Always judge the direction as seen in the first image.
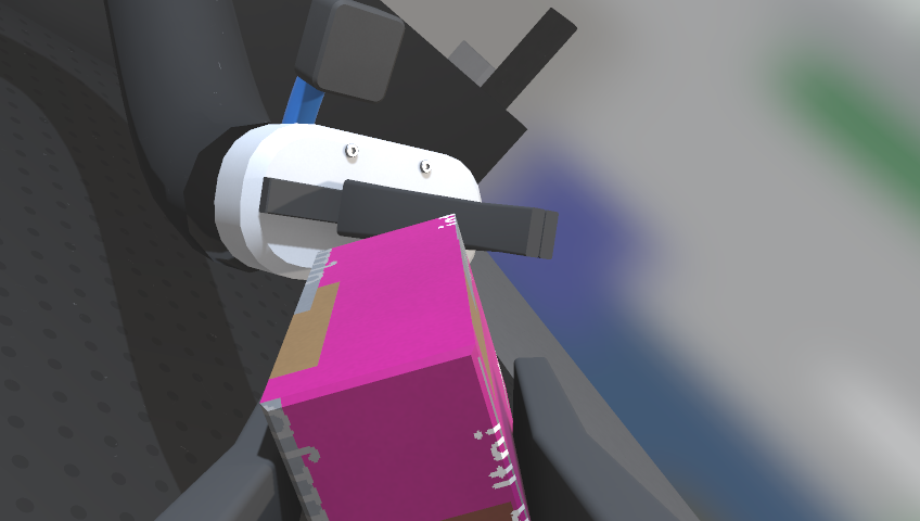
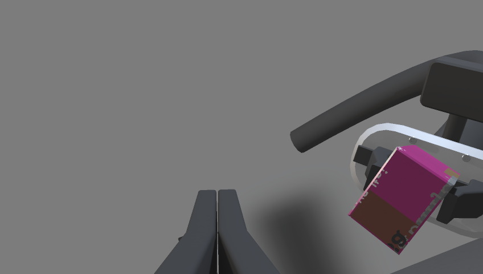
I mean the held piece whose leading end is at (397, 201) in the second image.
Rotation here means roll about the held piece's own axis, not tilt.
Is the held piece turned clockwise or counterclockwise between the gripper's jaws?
counterclockwise
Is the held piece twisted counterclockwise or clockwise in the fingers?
counterclockwise
